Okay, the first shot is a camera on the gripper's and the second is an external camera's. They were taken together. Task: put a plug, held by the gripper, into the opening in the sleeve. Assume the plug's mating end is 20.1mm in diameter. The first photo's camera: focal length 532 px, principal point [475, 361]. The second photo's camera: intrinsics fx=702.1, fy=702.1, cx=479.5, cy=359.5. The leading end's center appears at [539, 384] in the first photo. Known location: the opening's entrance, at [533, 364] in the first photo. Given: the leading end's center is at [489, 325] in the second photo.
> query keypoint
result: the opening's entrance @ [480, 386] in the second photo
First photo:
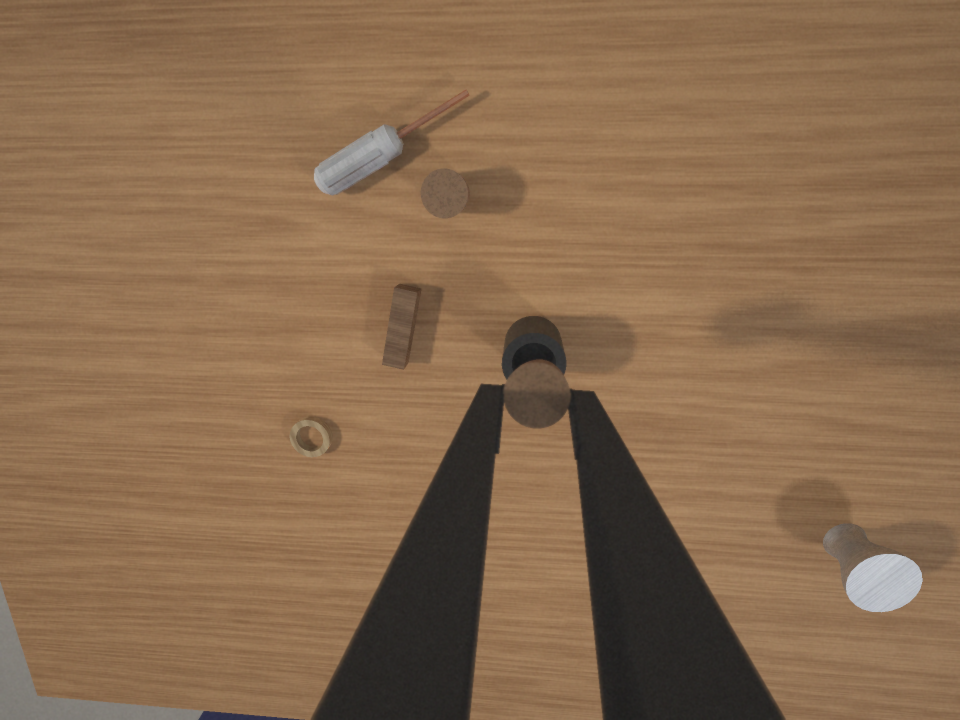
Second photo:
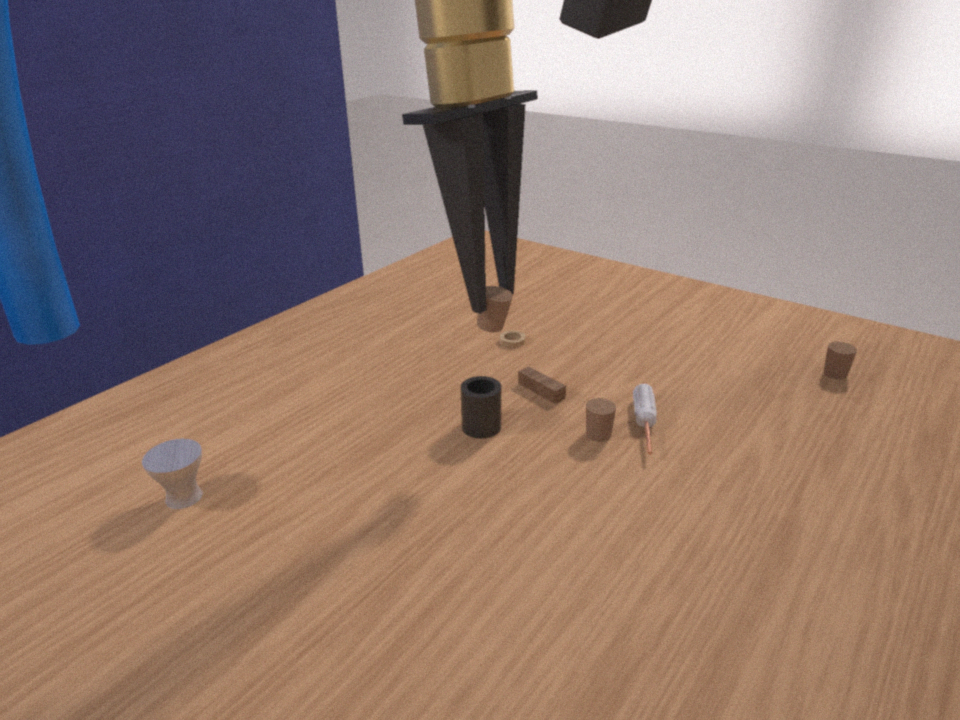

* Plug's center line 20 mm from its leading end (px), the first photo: [537, 393]
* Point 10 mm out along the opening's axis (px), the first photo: [534, 370]
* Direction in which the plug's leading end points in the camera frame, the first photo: [0.15, -0.11, 0.98]
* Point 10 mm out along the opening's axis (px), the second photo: [480, 374]
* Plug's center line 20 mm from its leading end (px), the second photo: [495, 299]
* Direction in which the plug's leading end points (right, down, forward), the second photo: [-0.18, 0.82, 0.54]
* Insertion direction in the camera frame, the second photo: [0.02, 0.87, 0.49]
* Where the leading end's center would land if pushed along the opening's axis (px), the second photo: [490, 390]
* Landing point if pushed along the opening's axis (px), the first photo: [536, 345]

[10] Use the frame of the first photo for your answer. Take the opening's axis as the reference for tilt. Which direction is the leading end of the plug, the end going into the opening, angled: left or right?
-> right

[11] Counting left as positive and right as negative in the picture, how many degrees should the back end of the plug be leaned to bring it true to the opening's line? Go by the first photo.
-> -2.7°

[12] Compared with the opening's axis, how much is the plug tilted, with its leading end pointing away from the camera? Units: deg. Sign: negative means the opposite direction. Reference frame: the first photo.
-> 11.4

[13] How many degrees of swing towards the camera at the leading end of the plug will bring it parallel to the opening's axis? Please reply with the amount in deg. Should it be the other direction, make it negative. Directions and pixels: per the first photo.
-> 11.4

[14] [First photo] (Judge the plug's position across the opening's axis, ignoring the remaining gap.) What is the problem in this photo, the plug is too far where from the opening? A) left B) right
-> B

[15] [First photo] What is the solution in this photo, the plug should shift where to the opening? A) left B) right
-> A

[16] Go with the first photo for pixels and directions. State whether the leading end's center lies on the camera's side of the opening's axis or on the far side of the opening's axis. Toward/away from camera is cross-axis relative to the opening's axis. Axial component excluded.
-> Camera's side
